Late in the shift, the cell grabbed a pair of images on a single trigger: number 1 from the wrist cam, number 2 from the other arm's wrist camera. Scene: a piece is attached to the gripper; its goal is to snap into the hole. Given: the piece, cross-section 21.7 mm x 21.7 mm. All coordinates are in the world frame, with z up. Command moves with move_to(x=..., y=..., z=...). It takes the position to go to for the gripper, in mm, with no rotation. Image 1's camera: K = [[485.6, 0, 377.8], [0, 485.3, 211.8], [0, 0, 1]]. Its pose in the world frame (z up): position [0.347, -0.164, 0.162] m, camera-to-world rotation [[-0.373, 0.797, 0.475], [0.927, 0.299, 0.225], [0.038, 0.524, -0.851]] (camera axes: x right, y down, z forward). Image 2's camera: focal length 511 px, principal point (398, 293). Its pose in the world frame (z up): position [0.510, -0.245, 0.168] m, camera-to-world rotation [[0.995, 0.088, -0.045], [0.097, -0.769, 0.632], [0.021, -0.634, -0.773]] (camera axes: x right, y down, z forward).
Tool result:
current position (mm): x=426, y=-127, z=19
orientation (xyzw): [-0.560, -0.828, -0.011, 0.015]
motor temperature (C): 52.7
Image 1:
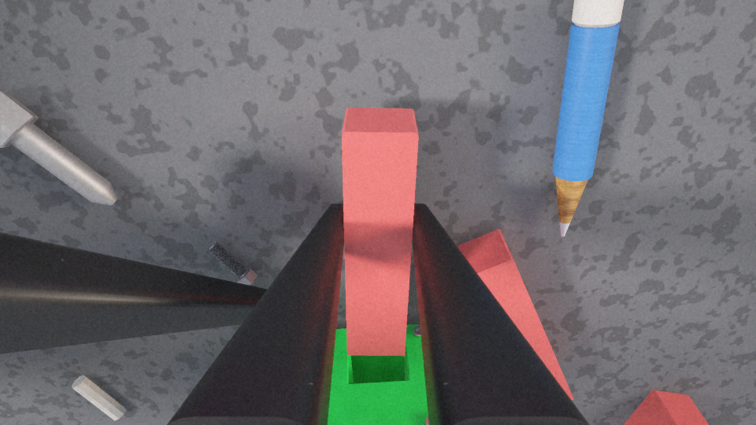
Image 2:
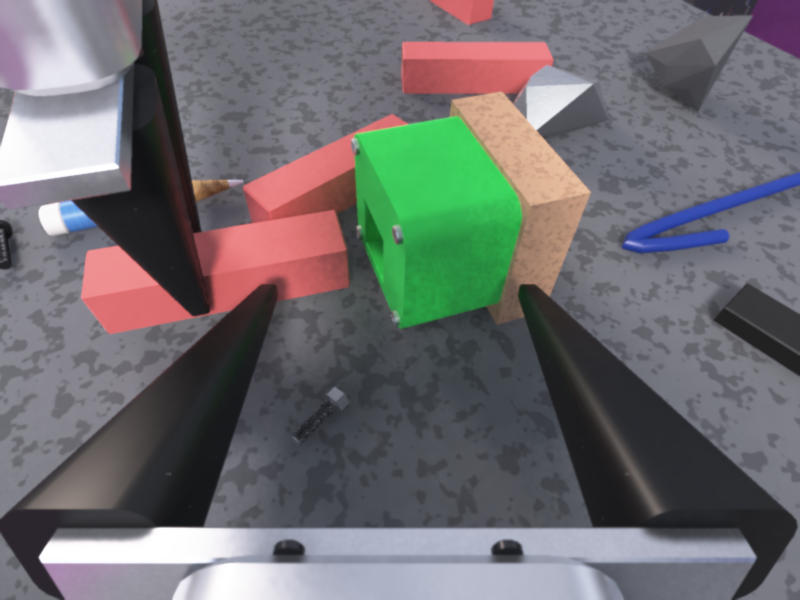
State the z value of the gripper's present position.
19

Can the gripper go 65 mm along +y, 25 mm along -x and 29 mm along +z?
move_to(x=401, y=-62, z=48)
